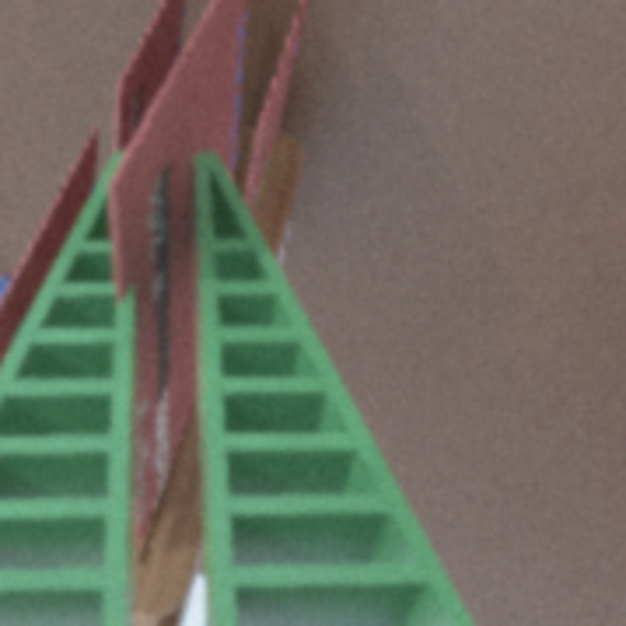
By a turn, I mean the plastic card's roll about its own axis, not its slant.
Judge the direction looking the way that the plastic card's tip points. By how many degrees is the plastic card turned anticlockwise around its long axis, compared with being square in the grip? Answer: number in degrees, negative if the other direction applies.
-19
